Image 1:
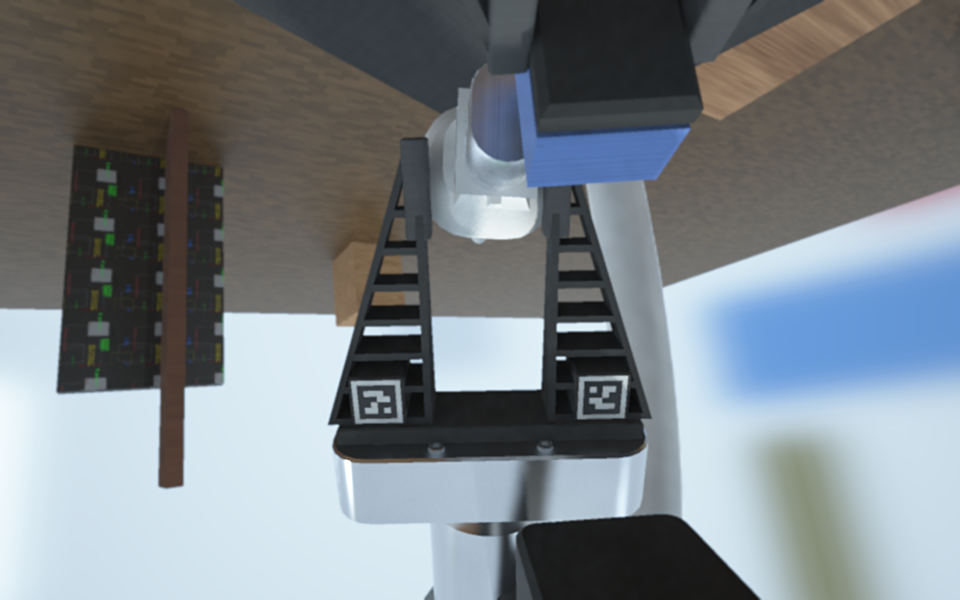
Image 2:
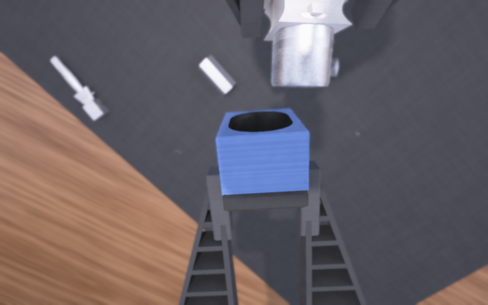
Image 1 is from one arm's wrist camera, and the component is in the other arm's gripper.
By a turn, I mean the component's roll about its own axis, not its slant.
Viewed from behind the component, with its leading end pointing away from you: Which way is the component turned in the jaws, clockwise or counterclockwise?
counterclockwise
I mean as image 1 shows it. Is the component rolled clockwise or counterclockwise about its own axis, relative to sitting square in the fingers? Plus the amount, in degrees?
3 deg clockwise
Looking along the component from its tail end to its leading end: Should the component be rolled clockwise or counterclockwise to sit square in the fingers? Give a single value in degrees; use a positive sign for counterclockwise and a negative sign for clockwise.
-3
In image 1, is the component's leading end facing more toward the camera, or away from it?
toward
